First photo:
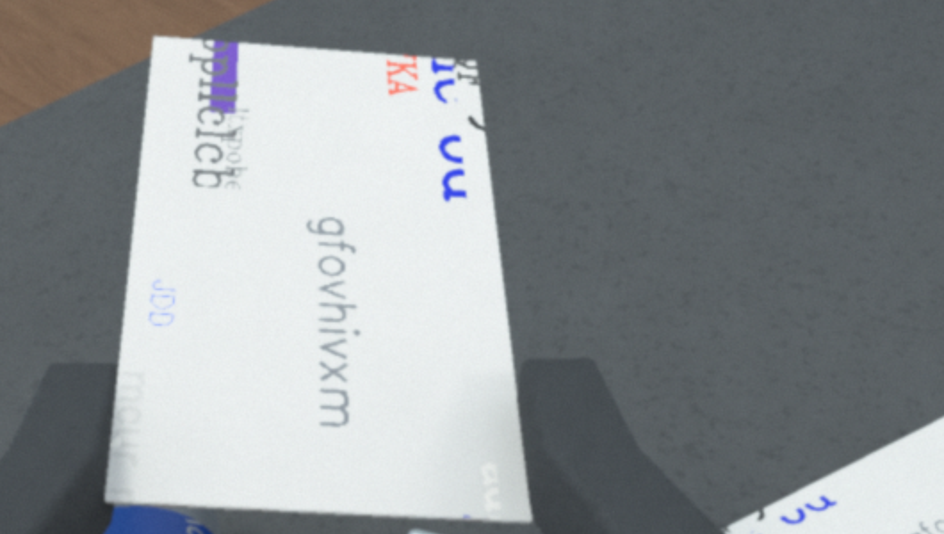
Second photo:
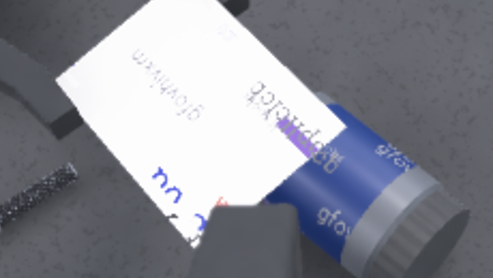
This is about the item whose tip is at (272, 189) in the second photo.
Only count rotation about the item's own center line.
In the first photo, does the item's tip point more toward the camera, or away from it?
away
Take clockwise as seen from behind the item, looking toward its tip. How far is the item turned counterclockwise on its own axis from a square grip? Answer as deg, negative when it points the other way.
-7
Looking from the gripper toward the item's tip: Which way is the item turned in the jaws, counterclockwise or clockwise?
clockwise
